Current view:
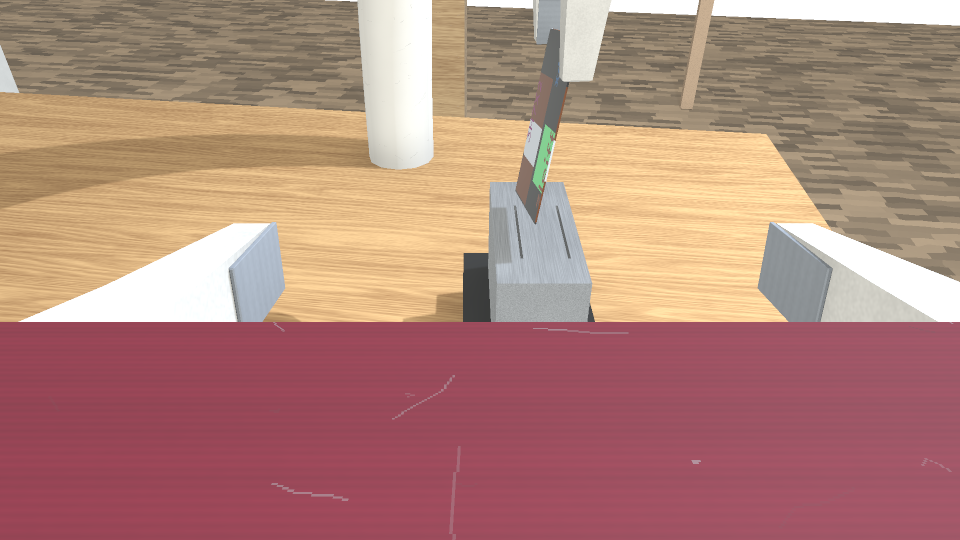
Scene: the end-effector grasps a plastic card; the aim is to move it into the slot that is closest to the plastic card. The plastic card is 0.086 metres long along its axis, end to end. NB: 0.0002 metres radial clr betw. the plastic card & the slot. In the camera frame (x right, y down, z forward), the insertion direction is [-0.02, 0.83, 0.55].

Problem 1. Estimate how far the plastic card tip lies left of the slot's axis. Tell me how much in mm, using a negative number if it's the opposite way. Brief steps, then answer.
Lower end at (524, 206), slot at (518, 230)
Gap along the axis ≈ 13.9 mm
Pushed straight in, it lands at (523, 230)
Its miss has a component of 5.4 px right
Scale that way ≈ 1.9 px/mm
Offset = 5.4 / 1.9 = 2.8 mm
Answer: -2.8

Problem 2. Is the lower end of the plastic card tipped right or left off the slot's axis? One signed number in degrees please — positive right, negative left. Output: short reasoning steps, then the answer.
Lower end at (524, 206)
50 mm back along its center line: (546, 109)
If it were straight, that would be at (530, 112)
The difference has a component of 16.7 px right
At about 2.1 px/mm, that's 16.7 / 2.1 = 8.0 mm
Its top leans asin(8.0 / 50) = 9° that way, so its lower end points left
Answer: -9

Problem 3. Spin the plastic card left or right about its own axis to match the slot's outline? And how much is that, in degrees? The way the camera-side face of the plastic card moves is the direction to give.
Left, 5°

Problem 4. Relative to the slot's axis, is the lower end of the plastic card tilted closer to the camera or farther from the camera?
Closer

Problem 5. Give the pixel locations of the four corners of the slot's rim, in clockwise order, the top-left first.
(513, 206), (516, 206), (523, 257), (520, 257)

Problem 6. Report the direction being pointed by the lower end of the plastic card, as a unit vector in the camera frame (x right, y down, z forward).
[-0.19, 0.91, 0.37]

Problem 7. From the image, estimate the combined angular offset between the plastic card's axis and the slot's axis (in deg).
15°

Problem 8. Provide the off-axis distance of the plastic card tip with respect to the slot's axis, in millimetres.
2.8 mm
